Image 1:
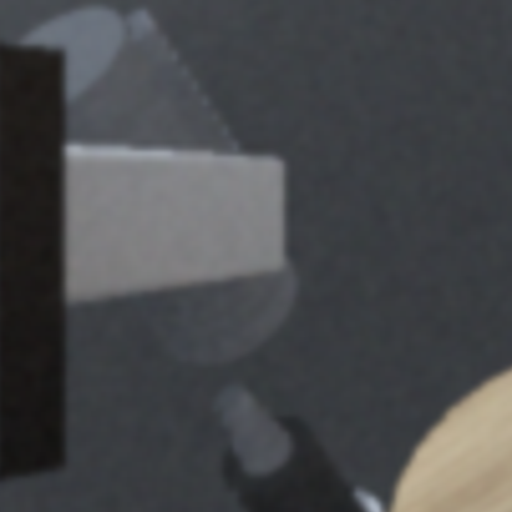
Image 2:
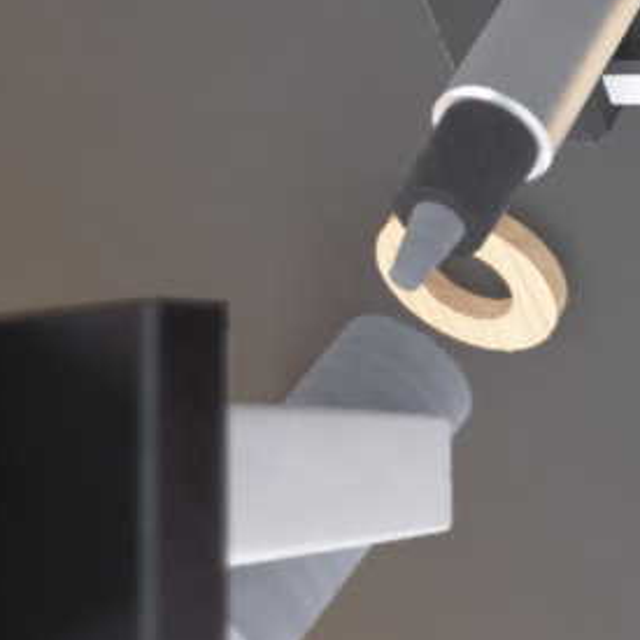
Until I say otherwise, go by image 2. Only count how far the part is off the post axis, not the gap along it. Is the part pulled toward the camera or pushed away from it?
pushed
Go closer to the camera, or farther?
Closer.
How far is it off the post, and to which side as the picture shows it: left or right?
5.2 mm to the right
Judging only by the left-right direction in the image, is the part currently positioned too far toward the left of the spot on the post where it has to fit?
No
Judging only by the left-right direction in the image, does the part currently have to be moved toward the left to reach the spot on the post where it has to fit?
Yes
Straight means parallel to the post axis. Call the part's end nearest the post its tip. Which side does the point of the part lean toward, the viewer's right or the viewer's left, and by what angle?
The viewer's right, 7°
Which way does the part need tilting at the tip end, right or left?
Left
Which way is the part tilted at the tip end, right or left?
Right
